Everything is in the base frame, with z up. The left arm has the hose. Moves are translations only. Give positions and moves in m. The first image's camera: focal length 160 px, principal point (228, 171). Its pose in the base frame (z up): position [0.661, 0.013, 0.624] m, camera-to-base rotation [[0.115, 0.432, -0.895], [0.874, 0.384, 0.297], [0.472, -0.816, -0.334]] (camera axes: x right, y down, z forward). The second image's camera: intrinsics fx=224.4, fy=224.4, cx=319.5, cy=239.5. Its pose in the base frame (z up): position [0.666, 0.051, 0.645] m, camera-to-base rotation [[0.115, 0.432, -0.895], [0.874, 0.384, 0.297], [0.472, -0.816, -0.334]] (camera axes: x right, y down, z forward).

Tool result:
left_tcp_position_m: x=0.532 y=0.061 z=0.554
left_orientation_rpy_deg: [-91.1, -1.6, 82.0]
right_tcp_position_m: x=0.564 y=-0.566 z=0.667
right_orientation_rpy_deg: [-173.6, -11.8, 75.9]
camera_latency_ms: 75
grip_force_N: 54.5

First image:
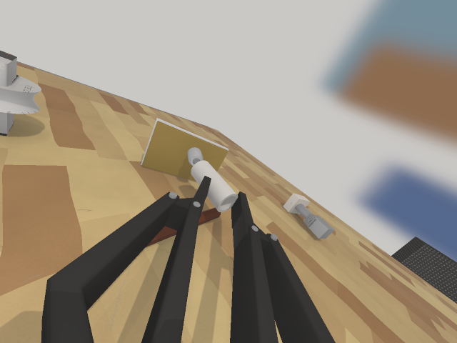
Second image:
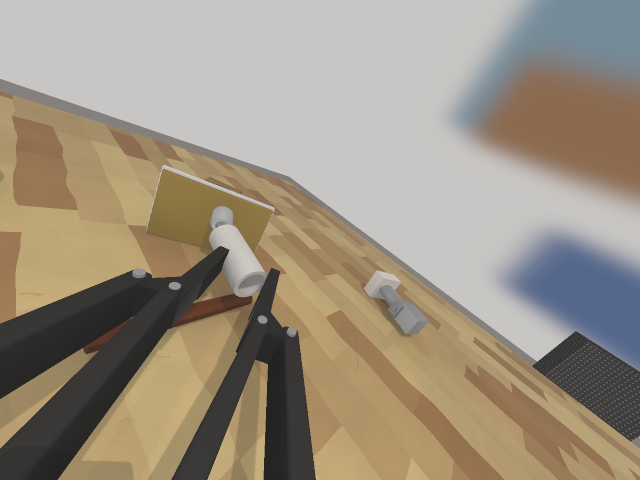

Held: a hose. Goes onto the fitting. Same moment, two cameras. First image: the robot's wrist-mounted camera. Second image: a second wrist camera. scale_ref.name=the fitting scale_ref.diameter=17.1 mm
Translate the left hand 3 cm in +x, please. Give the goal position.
x=0.562 y=0.061 z=0.554
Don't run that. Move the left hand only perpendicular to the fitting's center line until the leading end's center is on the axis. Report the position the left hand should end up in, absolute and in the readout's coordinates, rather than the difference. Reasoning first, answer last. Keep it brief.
Now at x=0.532 y=0.061 z=0.554
Move by x=0.001 y=-0.004 z=0.002
x: 0.532 + 0.001 = 0.533
y: 0.061 - 0.004 = 0.057
z: 0.554 + 0.002 = 0.556
Answer: x=0.533 y=0.057 z=0.556
